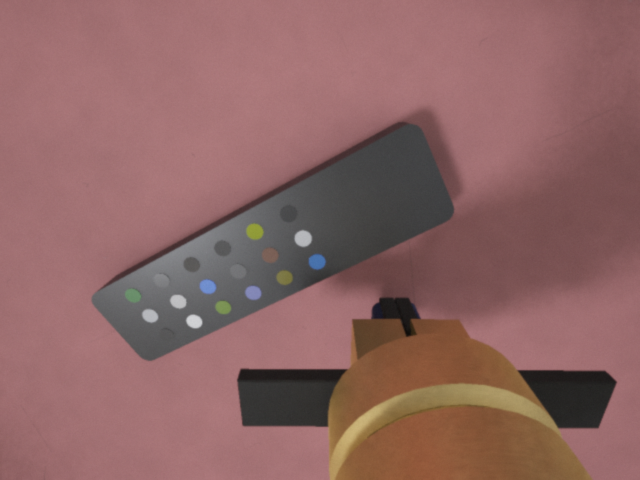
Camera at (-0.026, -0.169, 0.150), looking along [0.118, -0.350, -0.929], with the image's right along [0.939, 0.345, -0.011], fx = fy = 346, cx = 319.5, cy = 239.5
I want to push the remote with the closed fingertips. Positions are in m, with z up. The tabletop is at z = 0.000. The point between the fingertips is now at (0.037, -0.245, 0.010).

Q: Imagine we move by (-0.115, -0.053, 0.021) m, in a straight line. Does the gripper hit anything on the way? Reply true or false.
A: false

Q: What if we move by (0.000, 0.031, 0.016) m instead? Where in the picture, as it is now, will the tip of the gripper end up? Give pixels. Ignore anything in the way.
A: (433, 273)

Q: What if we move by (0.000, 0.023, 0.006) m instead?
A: (417, 279)
